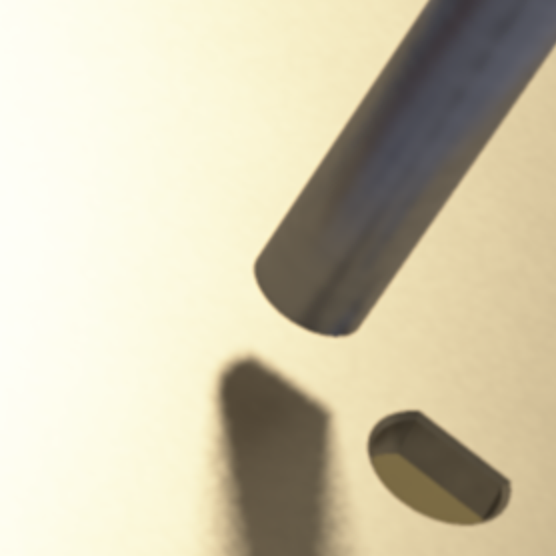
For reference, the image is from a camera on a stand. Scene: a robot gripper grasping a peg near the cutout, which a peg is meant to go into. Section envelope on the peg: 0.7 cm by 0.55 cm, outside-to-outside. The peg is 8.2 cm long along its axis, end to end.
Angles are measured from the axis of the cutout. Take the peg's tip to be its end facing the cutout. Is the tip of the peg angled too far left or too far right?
Too far left

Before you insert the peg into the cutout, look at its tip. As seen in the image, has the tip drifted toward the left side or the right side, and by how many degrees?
The left side, 6 degrees

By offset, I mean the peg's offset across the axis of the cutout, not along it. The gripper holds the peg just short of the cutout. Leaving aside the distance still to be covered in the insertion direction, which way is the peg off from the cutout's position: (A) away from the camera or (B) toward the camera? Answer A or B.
A

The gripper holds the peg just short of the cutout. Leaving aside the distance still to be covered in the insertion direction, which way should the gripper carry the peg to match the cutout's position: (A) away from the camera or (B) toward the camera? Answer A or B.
B

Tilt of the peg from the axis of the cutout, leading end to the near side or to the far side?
Near side

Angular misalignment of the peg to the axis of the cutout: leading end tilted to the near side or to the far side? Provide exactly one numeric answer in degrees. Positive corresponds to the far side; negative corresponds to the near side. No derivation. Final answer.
-7
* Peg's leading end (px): x=306, y=294
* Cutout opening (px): x=439, y=467
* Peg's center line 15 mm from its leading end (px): x=439, y=99
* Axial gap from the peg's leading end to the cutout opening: 4.2 mm
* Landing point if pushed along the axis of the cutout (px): x=279, y=346
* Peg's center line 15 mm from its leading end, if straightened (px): x=406, y=100
